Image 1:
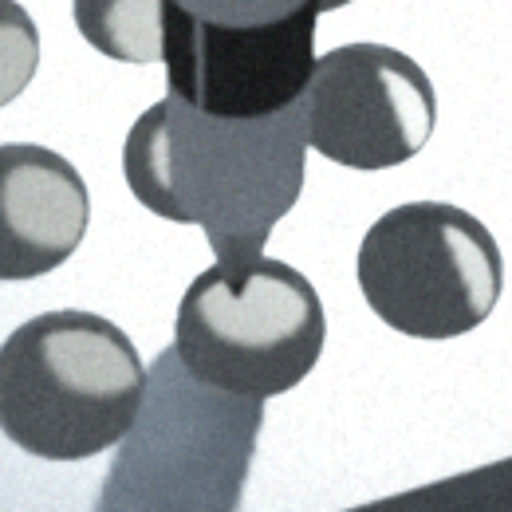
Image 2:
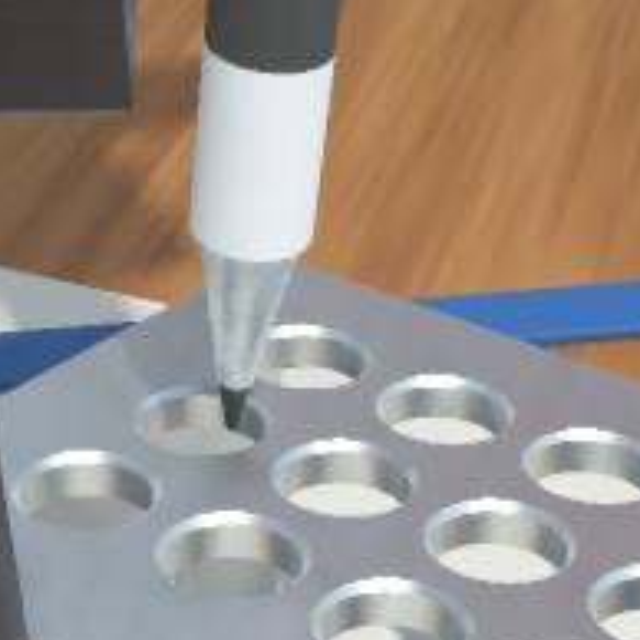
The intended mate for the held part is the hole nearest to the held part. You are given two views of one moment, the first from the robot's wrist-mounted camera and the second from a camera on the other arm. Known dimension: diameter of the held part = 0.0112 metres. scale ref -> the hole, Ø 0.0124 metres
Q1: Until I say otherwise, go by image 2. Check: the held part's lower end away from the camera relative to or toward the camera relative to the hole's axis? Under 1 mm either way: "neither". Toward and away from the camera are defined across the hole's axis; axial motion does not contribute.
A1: toward
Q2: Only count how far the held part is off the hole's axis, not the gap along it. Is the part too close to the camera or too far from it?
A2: Too close
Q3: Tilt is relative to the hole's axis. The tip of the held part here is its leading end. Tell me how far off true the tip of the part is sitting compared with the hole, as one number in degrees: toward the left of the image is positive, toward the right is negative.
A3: 4°
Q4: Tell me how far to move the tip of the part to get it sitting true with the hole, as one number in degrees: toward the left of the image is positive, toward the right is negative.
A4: -4°
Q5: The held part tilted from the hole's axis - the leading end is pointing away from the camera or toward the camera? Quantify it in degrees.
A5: away, 6 degrees
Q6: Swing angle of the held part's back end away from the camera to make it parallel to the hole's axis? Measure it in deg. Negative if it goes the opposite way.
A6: +6
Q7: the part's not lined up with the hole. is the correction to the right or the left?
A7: to the left
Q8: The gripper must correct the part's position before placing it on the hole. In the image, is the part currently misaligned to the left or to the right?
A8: To the right
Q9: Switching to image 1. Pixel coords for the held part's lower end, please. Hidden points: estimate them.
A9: [236, 292]
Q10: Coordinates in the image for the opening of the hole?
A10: [251, 325]
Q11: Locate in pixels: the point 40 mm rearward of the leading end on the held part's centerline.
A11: [239, 51]
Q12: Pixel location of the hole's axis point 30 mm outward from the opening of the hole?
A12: [253, 205]
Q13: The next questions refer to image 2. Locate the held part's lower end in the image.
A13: [230, 426]
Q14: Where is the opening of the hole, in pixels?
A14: [202, 419]
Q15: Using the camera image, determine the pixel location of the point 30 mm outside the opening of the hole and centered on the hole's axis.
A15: [205, 124]
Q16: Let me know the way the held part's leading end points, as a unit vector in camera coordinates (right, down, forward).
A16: [-0.11, 0.74, 0.66]
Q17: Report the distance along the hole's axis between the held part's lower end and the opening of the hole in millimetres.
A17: 0.2 mm
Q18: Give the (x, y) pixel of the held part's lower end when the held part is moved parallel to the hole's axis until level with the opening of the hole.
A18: [230, 428]
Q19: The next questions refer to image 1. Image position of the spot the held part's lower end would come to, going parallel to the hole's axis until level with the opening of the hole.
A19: [236, 293]
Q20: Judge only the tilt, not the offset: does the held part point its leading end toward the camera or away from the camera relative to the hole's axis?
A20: toward
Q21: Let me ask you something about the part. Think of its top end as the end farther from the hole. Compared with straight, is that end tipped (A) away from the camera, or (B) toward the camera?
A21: A
